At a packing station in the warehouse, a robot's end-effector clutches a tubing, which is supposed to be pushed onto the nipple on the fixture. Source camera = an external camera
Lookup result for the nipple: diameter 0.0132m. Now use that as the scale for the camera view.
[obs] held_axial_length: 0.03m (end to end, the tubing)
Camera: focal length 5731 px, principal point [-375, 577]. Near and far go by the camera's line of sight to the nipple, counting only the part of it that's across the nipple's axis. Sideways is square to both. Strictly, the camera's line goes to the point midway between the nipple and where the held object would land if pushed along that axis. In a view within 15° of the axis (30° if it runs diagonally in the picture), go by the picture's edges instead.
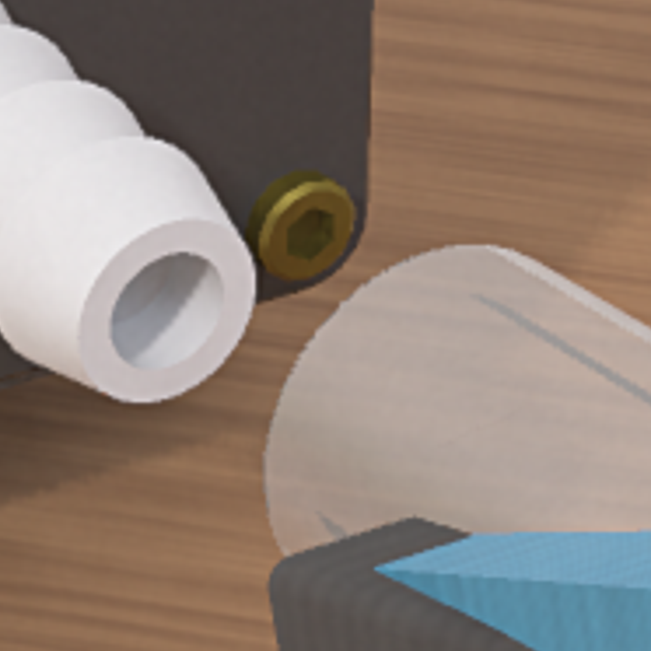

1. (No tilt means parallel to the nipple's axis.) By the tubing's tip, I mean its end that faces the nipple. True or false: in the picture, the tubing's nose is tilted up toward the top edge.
False
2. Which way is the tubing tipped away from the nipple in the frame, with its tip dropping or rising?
dropping
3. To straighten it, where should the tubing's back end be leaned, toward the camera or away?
It should be leaned away from the camera.
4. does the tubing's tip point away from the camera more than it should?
yes
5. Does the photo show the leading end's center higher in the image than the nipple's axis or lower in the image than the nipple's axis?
Higher
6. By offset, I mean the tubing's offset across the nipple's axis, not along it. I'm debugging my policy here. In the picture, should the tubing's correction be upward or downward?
Downward
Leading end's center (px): [429, 429]
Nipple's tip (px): [167, 311]
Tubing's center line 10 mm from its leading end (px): [550, 507]
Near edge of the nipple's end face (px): [109, 261]
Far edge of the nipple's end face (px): [224, 360]
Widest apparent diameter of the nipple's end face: 205 px
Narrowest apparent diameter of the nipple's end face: 151 px
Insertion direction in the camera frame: [-0.43, -0.48, 0.76]
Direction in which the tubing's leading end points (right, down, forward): [-0.44, -0.38, 0.81]
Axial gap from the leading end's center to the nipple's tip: 21.1 mm
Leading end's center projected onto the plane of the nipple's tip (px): [202, 235]
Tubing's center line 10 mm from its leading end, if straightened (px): [546, 529]
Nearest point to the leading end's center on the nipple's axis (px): [390, 508]
